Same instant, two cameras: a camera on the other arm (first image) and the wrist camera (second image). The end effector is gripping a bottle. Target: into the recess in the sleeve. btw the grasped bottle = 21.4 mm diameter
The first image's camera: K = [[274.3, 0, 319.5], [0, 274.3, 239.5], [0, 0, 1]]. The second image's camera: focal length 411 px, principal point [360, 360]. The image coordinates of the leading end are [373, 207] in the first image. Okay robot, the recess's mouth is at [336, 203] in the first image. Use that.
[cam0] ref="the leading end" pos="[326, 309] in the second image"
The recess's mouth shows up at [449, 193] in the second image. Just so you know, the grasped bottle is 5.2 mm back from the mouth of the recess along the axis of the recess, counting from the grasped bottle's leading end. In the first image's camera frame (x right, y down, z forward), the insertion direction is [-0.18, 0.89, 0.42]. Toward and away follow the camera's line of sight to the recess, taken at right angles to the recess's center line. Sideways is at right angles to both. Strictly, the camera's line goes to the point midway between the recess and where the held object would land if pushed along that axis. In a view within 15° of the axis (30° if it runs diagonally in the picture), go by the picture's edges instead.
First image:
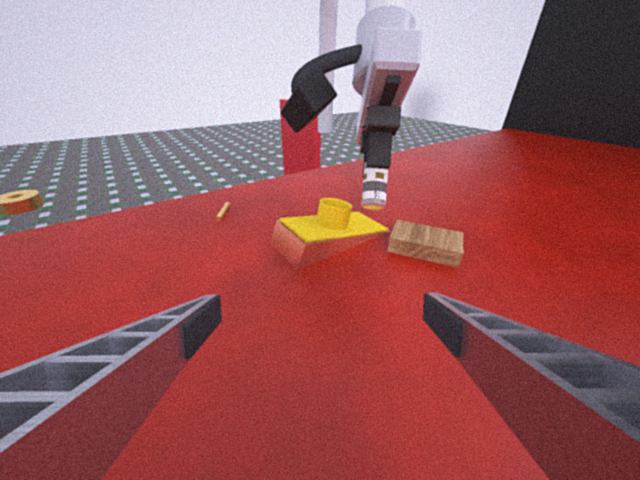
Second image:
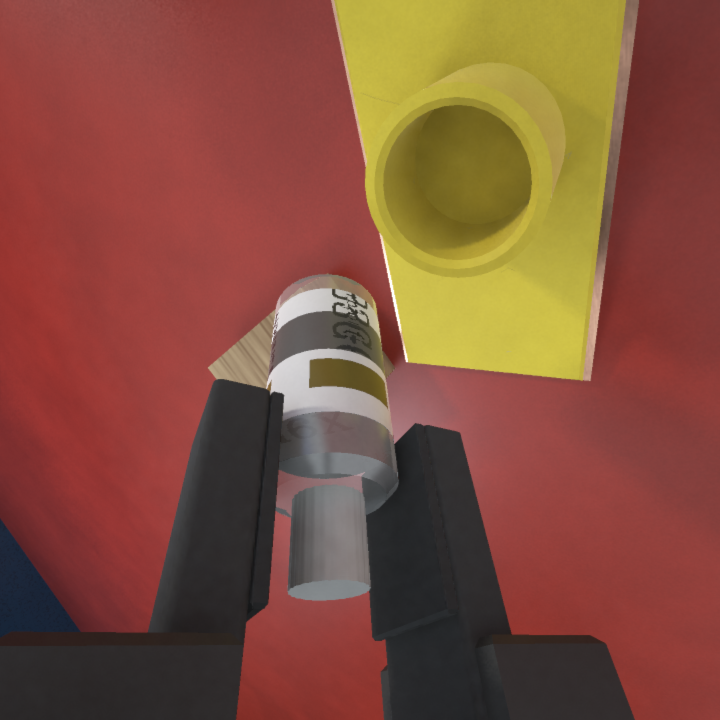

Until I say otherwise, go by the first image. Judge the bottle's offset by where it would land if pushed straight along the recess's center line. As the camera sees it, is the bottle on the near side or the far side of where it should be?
the near side
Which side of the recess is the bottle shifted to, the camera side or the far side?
The camera side, 5 mm.
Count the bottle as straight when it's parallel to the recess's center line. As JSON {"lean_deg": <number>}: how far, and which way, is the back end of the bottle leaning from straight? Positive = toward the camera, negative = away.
{"lean_deg": -28}
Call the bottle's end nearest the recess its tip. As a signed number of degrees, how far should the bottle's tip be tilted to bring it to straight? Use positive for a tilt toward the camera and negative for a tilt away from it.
-28°
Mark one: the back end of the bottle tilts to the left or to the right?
left
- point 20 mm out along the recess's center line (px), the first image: [340, 182]
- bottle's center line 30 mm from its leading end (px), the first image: [375, 175]
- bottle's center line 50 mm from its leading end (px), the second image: [329, 553]
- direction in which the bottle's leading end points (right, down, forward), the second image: [-0.06, -0.75, 0.66]
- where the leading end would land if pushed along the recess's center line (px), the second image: [337, 296]
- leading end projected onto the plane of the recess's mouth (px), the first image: [371, 213]
